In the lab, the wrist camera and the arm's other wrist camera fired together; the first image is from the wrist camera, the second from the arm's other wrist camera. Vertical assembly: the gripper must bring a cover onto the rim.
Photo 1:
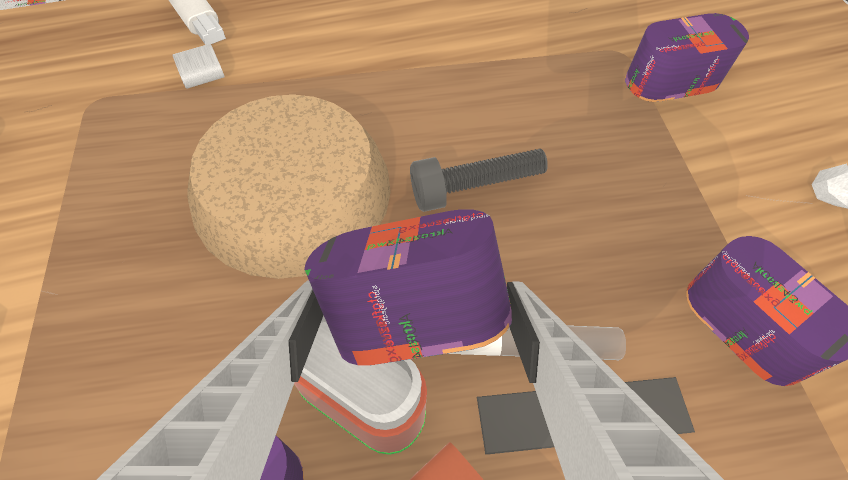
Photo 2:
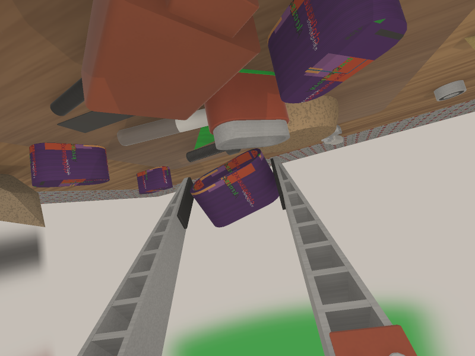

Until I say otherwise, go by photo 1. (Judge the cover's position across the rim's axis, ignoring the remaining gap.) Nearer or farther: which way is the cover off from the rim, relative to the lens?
Farther

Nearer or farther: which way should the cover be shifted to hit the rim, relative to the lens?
Nearer

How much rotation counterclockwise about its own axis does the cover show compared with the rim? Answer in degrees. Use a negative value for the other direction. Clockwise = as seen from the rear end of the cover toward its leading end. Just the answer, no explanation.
34

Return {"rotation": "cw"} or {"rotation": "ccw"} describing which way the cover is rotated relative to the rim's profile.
{"rotation": "ccw"}

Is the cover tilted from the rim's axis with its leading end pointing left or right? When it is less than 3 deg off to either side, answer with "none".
right

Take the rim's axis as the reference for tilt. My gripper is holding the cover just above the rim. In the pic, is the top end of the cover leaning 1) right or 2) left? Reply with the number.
2

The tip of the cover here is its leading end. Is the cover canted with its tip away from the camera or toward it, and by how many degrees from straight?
Tip toward the camera, 32°

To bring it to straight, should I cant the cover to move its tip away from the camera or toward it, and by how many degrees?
Tip away from the camera, 32°

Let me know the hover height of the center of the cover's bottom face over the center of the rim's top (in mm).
11.1 mm

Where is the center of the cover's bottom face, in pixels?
(423, 327)

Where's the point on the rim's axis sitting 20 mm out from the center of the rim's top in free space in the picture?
(342, 336)

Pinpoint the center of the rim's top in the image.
(349, 360)

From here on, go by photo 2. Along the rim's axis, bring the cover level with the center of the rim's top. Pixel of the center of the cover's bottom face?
(220, 153)

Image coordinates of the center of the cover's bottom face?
(224, 169)

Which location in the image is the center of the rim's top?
(254, 142)

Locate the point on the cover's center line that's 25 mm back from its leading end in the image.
(242, 199)

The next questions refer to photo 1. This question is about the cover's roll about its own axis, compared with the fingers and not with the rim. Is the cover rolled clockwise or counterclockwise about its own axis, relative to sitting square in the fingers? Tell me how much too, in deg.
clockwise, 4 deg

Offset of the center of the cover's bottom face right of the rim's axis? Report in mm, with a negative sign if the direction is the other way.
23.6

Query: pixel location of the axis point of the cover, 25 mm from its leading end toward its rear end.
(401, 257)

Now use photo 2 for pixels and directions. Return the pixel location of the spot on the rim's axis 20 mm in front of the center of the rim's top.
(261, 174)

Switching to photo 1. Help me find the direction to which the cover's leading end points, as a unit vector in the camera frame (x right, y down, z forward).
[0.25, 0.85, 0.46]

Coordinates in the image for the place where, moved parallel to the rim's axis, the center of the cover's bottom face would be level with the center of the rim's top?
(423, 341)

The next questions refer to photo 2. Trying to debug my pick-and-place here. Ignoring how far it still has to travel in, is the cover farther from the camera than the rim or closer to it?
Farther
